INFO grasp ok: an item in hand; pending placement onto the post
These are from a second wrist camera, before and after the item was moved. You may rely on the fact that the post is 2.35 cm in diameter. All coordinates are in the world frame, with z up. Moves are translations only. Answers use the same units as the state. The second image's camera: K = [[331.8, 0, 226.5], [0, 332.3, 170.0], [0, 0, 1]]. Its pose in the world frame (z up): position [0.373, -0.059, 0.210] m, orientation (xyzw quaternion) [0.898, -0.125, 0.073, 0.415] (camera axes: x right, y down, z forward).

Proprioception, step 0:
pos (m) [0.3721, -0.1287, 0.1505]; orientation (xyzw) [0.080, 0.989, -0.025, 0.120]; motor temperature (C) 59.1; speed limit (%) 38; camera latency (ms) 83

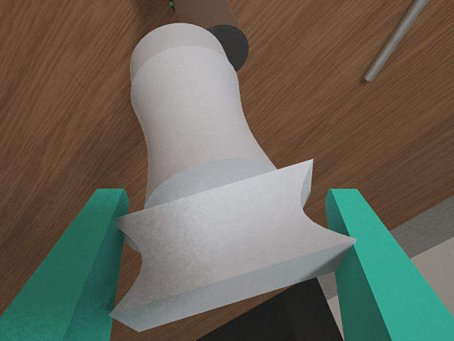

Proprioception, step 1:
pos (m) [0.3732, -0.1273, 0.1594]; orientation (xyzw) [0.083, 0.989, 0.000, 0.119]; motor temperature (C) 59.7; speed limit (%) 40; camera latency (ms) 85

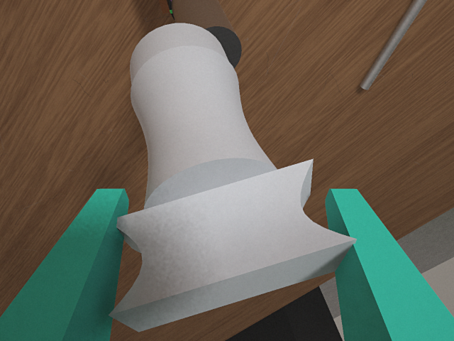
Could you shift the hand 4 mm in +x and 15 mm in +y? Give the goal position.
[0.3772, -0.1123, 0.1594]
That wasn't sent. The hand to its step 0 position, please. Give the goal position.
[0.3721, -0.1287, 0.1505]
